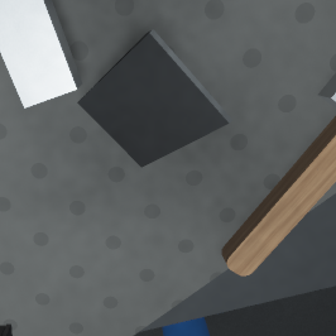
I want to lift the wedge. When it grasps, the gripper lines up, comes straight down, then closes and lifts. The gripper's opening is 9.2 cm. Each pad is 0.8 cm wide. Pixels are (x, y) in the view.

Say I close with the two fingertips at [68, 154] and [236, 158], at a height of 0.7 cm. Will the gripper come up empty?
Yes.
